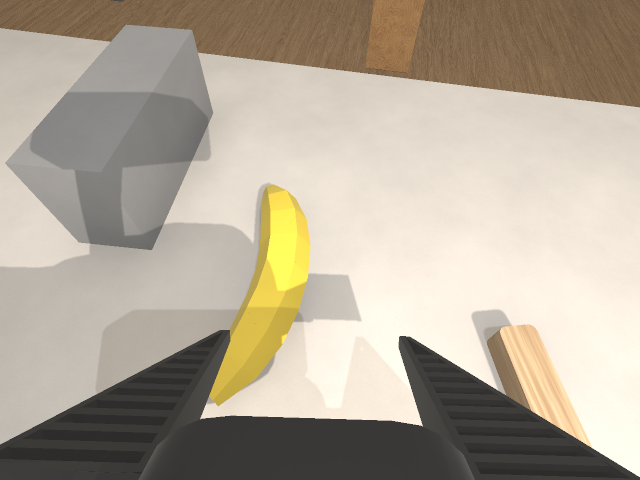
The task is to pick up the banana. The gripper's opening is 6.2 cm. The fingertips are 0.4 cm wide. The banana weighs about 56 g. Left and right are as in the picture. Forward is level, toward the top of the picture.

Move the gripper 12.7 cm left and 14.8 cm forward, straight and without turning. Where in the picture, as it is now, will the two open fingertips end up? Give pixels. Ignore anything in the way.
(50, 91) and (155, 95)

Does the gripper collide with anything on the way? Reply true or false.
true

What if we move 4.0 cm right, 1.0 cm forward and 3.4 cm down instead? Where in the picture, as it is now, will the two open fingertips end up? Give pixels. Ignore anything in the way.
(333, 340) and (466, 344)
